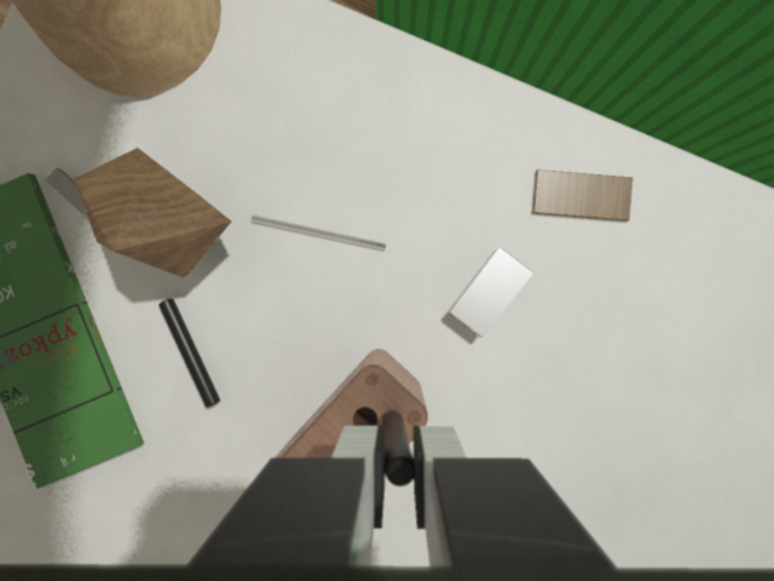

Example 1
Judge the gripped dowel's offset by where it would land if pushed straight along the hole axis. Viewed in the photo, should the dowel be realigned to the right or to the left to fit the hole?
Left
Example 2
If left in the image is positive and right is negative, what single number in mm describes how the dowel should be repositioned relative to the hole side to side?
+10.1 mm
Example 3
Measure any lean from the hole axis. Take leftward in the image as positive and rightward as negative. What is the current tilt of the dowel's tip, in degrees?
3°
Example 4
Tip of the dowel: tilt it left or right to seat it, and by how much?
Right by 3°
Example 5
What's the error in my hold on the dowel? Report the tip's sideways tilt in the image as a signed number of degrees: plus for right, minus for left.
-3°
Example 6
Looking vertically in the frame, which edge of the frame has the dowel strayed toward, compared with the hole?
The top edge
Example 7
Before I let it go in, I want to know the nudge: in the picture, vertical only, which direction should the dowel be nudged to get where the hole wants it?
Down
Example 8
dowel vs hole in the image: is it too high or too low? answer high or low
high
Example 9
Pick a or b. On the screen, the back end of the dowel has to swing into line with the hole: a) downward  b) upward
a
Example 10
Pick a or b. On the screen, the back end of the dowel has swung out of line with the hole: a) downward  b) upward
b
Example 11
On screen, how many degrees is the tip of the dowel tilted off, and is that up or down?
2°, down
